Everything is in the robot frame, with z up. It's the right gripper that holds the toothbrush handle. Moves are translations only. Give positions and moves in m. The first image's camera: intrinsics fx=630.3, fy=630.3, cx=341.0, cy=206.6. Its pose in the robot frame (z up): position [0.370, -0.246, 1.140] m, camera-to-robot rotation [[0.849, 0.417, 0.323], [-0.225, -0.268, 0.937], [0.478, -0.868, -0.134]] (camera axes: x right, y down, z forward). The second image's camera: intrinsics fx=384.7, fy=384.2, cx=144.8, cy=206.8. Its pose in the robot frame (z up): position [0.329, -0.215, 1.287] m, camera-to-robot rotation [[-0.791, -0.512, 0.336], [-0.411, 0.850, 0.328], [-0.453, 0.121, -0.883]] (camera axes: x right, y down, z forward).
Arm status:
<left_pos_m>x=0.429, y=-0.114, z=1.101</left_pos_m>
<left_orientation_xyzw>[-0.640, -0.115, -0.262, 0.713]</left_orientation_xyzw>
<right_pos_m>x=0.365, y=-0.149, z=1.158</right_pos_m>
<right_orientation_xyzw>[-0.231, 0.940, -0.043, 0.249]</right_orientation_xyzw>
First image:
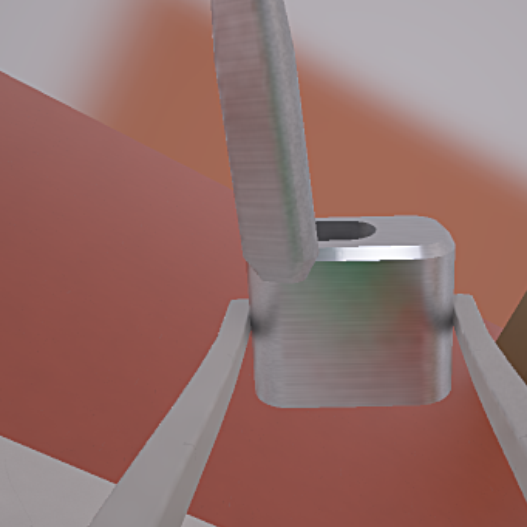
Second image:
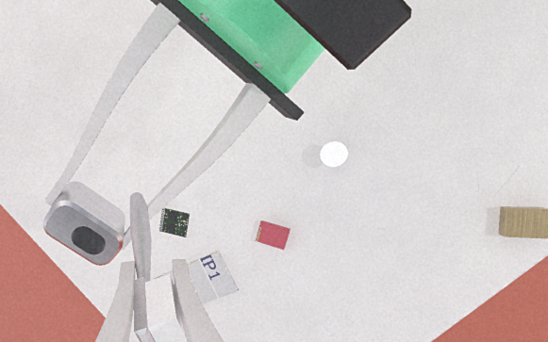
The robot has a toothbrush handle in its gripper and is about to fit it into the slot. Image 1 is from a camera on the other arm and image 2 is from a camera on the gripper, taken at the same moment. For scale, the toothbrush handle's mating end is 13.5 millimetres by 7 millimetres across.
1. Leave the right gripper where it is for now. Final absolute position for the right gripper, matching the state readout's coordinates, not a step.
x=0.365, y=-0.149, z=1.158
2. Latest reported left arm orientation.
[-0.640, -0.115, -0.262, 0.713]
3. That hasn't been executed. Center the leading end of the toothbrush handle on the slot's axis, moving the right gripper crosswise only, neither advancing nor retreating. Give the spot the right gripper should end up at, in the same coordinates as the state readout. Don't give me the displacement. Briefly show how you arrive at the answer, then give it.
Now at x=0.365, y=-0.149, z=1.158
Move by x=0.013, y=0.035, z=0.008
x: 0.365 + 0.013 = 0.378
y: -0.149 + 0.035 = -0.114
z: 1.158 + 0.008 = 1.166
Answer: x=0.378, y=-0.114, z=1.166
